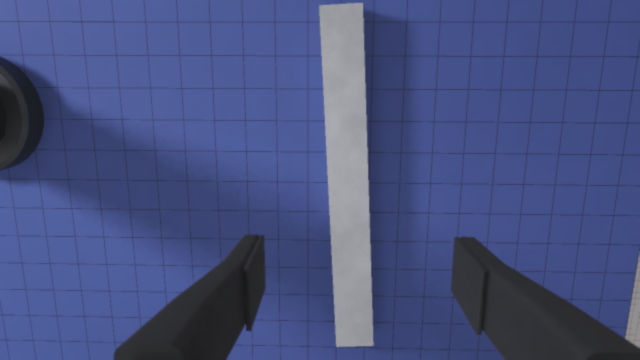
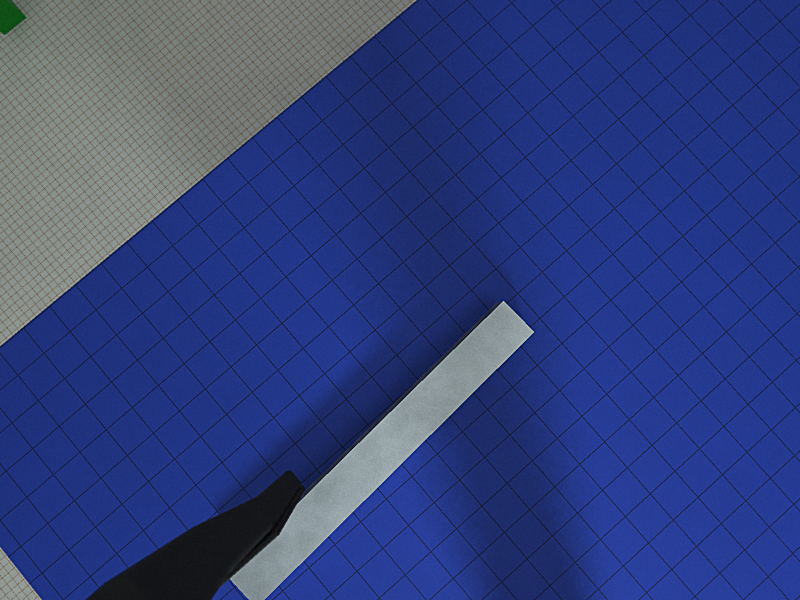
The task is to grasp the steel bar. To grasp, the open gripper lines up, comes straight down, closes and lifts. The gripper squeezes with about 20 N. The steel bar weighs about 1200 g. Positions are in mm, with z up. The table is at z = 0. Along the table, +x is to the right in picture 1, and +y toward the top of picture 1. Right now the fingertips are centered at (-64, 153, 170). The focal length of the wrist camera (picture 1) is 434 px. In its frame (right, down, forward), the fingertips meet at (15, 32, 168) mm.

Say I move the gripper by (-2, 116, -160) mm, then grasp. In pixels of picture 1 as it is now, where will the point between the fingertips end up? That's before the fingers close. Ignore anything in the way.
(346, 13)

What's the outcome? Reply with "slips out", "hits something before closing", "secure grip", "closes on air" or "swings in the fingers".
swings in the fingers
